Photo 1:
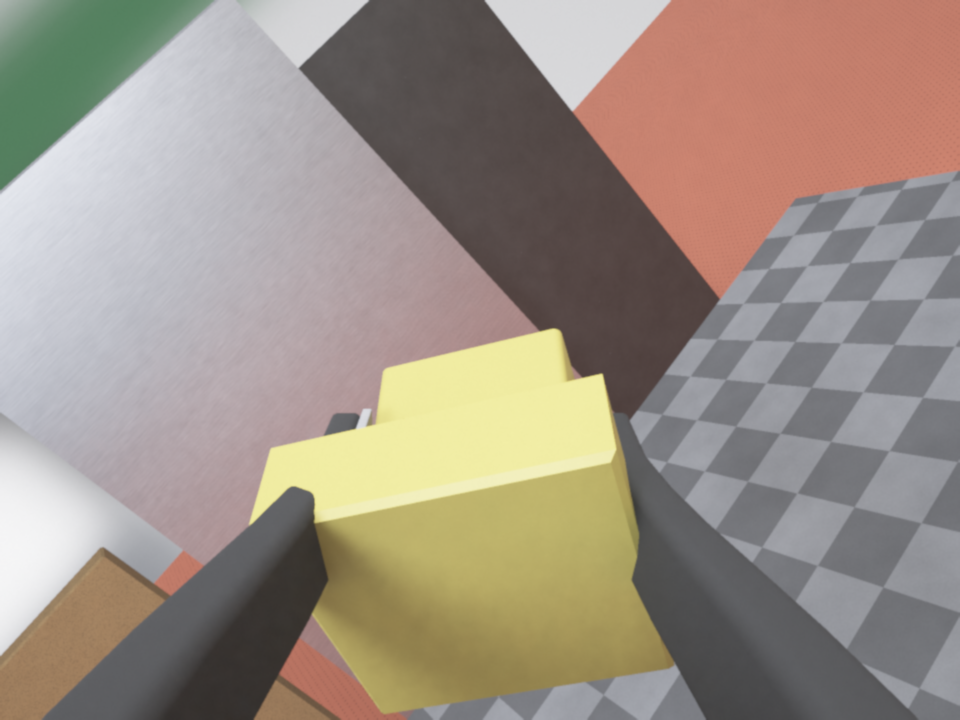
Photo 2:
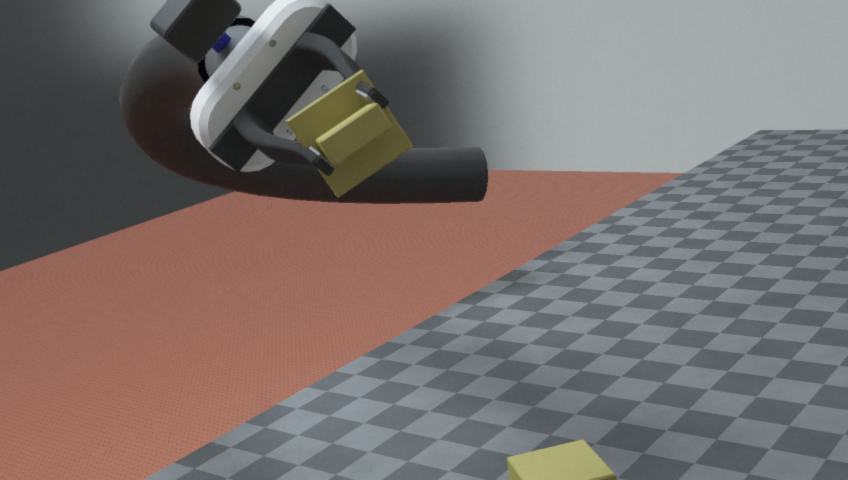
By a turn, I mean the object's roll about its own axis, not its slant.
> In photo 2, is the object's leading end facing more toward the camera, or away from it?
Toward
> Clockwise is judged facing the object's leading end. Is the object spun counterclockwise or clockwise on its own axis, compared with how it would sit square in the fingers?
Clockwise
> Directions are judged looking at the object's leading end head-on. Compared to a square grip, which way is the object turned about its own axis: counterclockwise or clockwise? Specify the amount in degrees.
Clockwise, 17 degrees
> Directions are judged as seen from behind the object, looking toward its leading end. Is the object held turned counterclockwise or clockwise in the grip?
Counterclockwise
